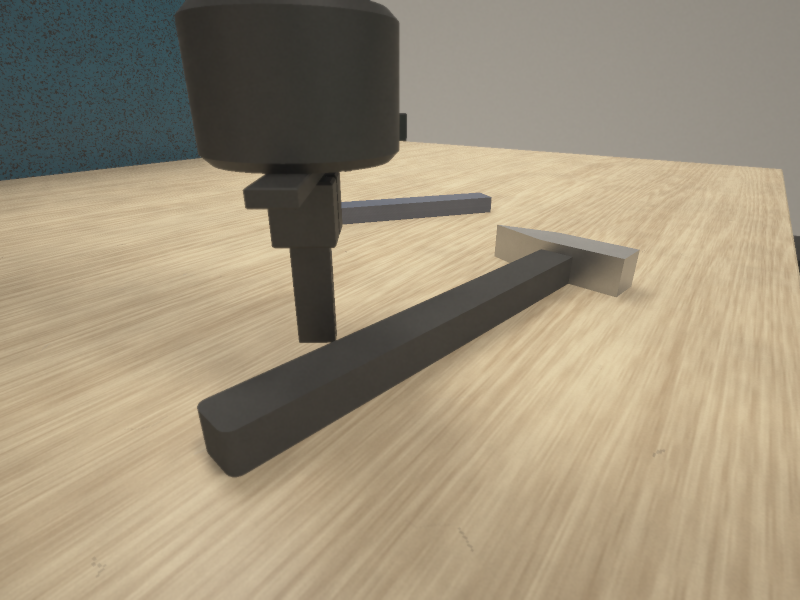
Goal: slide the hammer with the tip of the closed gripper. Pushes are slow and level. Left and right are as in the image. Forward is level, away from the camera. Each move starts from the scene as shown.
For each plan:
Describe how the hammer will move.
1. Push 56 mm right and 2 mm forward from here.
It slides, and turns counterclockwise by about 10° (seen from above).
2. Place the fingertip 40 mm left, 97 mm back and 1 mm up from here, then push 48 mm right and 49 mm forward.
It slides along with almost no turn.
